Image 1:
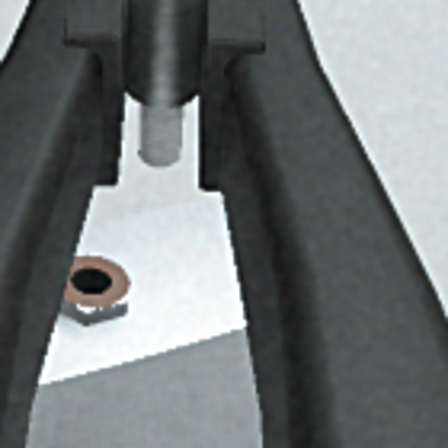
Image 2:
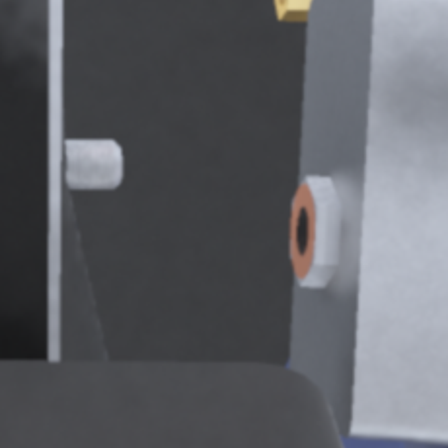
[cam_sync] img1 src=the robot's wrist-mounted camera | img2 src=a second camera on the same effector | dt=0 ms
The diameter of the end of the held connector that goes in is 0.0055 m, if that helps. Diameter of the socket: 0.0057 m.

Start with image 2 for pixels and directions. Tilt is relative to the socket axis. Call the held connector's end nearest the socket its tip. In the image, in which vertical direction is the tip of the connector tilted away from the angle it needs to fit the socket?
Up
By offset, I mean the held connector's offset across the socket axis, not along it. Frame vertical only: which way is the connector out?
Toward the top
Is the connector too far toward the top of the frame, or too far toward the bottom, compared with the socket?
Too far toward the top
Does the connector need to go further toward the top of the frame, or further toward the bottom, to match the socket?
Further toward the bottom
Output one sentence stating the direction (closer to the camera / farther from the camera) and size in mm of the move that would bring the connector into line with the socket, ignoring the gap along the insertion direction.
Move it 3.1 mm farther from the camera.
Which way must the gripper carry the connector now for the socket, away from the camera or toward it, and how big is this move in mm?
Away from the camera, 3.1 mm.
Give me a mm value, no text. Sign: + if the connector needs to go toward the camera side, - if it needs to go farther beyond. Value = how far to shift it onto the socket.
-3.1
